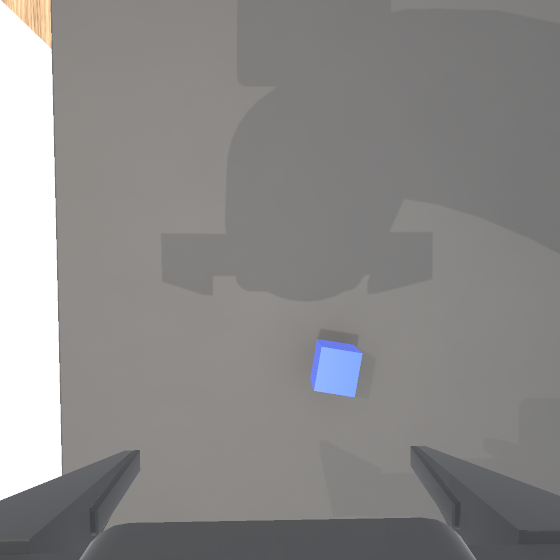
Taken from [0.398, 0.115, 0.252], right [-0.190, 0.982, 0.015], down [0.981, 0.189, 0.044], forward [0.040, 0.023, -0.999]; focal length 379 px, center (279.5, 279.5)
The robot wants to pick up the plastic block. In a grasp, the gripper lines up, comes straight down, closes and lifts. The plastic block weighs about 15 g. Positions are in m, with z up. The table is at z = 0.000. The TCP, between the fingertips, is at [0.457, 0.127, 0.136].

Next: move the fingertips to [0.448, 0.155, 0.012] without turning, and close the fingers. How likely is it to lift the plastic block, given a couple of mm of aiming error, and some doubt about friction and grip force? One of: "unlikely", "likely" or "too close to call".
likely

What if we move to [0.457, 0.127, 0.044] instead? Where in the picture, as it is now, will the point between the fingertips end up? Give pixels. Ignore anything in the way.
[275, 372]

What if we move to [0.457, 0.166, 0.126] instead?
[387, 461]
